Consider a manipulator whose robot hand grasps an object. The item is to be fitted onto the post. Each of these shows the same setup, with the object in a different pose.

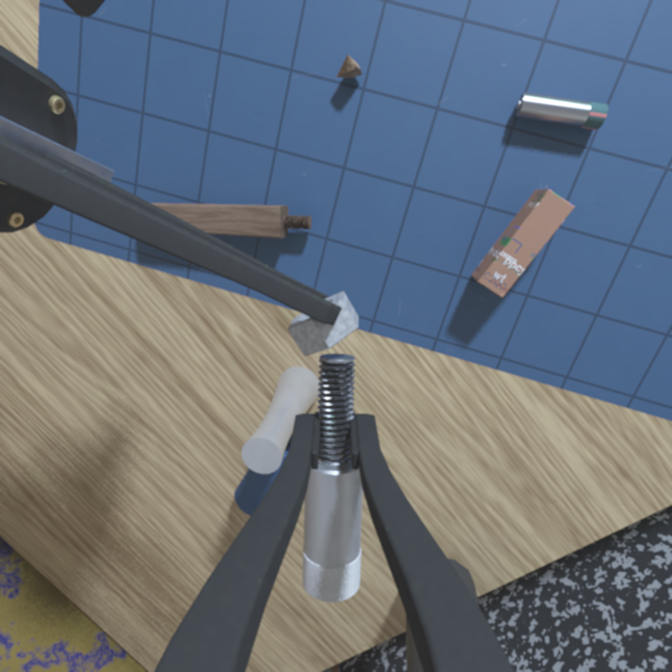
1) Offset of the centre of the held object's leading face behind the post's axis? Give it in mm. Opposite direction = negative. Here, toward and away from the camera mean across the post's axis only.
+0.5

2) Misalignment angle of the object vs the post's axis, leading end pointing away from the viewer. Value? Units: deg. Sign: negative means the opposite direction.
+9

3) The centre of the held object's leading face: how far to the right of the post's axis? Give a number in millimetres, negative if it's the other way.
-1.3
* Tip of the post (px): [337, 356]

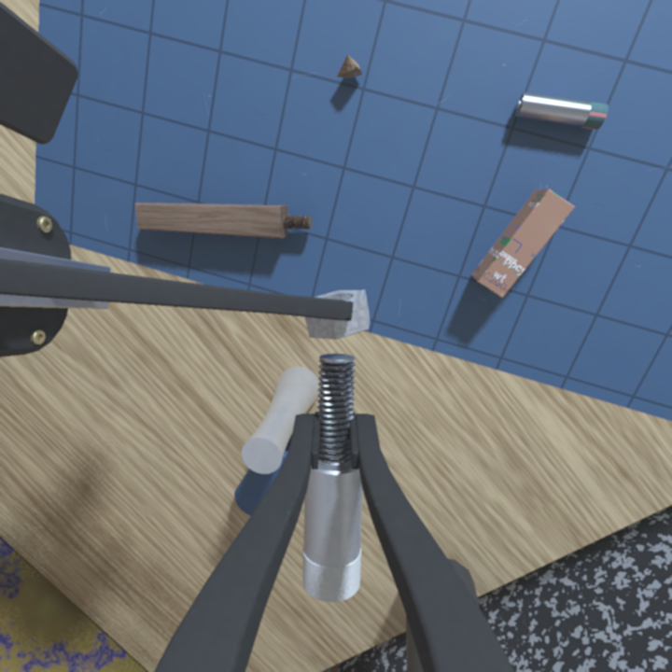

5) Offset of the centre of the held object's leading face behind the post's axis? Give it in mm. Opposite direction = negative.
+4.4

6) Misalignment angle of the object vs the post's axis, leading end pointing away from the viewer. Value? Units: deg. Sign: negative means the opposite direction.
+11

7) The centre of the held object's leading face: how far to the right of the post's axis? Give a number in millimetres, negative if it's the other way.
+0.7
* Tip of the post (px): [337, 356]

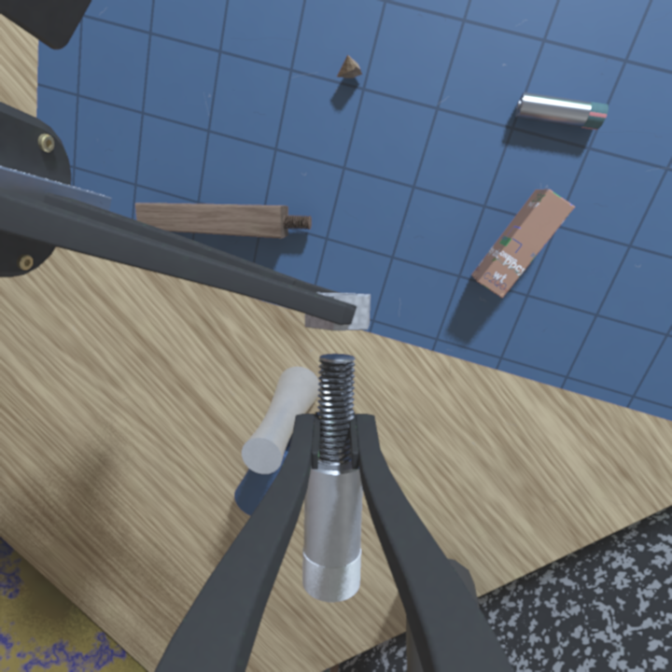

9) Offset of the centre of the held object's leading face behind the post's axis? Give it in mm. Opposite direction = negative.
0.0

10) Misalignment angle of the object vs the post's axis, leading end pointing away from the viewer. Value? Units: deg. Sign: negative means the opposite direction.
0

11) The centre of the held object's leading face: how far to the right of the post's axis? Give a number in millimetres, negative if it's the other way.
0.0
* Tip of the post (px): [337, 356]

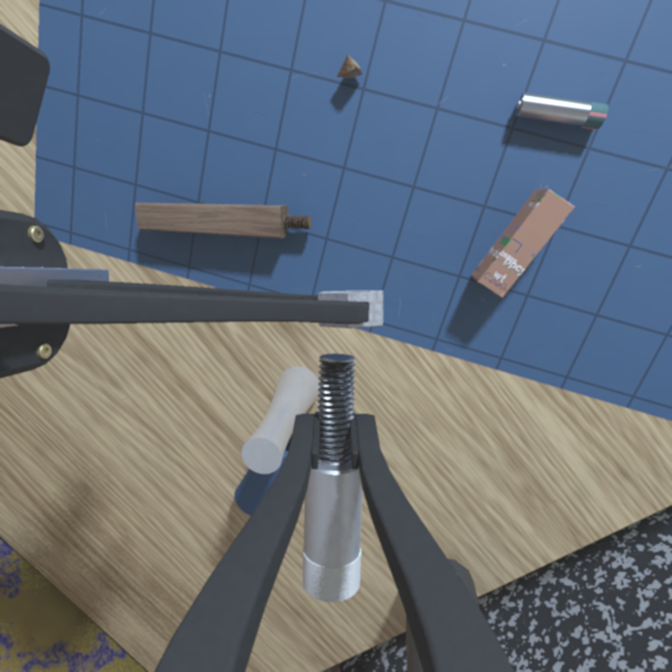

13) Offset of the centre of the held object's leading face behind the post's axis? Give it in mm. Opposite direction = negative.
-0.4

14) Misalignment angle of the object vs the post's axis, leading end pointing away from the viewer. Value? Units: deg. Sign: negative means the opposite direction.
0

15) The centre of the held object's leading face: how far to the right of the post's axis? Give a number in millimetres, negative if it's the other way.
+3.7
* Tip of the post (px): [337, 356]

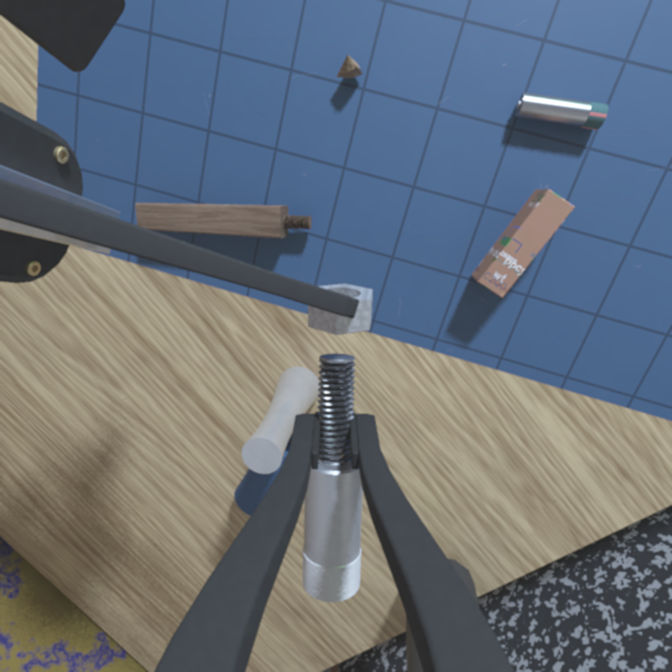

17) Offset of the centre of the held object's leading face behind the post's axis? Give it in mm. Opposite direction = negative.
+2.7

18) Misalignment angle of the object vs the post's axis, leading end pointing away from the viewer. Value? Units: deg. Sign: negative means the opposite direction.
+14

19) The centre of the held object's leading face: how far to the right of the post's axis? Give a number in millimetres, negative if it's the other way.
+0.7
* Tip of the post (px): [337, 356]

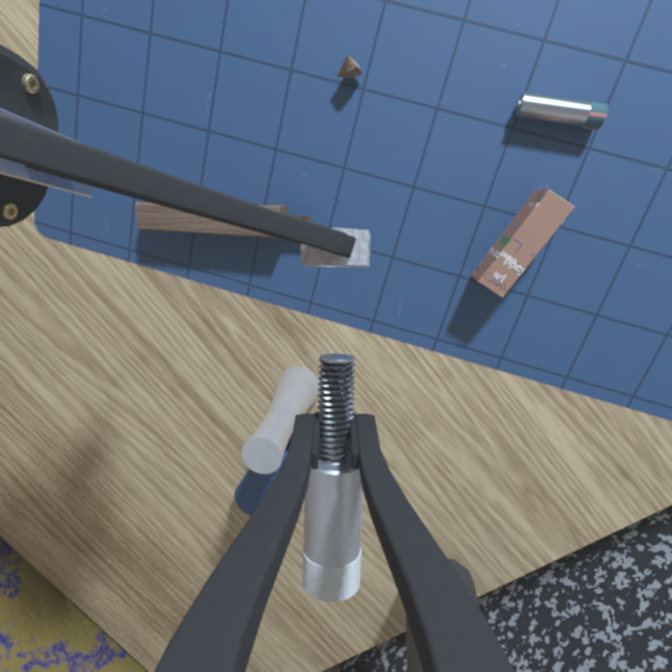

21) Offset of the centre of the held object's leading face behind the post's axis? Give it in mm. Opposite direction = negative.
-4.2

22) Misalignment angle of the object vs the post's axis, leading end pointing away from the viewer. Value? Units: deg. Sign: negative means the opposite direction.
0

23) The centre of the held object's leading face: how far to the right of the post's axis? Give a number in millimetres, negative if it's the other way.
-0.8
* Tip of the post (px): [337, 356]
